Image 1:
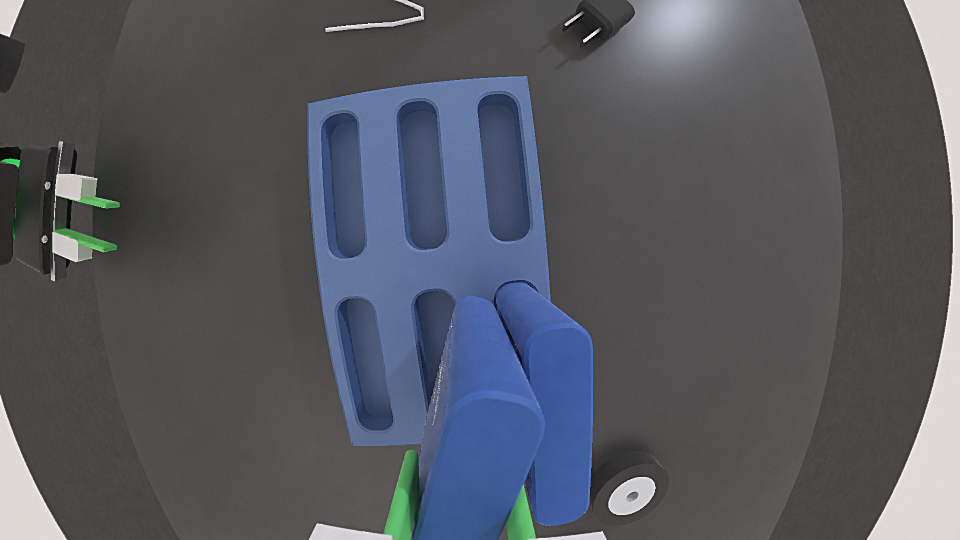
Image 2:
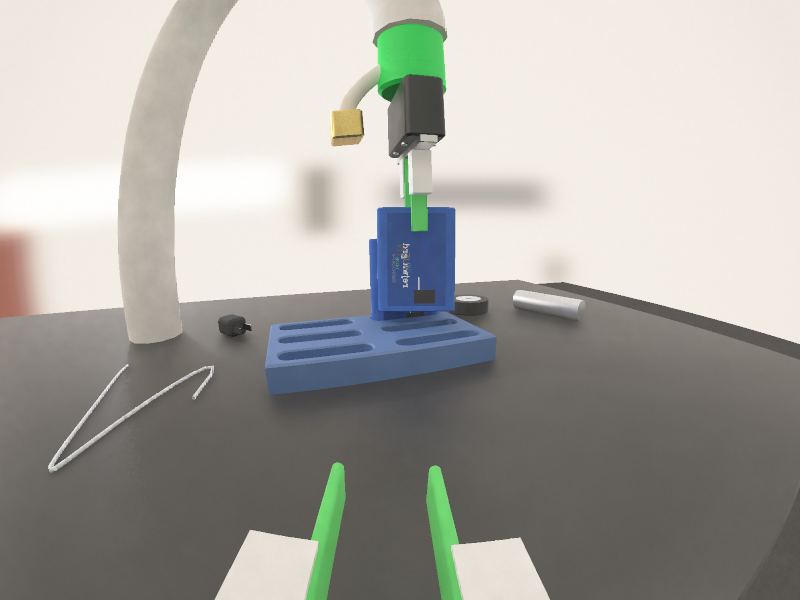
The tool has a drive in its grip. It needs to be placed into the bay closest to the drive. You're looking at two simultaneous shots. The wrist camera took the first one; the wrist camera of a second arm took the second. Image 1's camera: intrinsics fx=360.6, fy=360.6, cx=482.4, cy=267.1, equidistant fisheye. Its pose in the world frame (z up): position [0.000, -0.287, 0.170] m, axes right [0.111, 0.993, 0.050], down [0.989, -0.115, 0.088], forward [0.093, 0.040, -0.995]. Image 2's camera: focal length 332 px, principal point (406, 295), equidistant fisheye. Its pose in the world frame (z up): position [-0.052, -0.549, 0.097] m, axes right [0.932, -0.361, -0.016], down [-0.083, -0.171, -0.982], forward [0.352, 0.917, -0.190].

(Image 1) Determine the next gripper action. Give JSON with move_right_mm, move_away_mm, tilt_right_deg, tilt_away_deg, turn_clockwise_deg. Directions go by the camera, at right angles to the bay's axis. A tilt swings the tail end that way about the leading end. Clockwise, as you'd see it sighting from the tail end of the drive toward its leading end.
{"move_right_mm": -7.8, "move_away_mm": 1.8, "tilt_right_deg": -1, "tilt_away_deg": -1, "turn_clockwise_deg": -20}
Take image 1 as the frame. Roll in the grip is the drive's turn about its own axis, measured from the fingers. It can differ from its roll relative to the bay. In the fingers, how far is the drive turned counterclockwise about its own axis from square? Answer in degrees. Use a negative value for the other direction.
-12.5
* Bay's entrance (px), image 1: (441, 364)
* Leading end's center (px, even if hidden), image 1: (459, 372)
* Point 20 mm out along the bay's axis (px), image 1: (438, 382)
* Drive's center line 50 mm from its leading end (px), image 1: (459, 438)
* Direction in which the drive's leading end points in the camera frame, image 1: [-0.06, -0.10, 0.99]
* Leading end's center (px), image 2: (416, 309)
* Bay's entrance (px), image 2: (420, 324)
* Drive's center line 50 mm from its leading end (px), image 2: (416, 250)
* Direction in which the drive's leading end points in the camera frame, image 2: [0.00, 0.98, 0.18]
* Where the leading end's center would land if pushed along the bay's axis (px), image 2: (416, 322)
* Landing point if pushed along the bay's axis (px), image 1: (459, 362)
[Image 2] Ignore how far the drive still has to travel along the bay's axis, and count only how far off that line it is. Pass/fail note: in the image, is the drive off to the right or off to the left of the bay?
Off to the left
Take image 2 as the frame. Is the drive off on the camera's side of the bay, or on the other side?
the other side
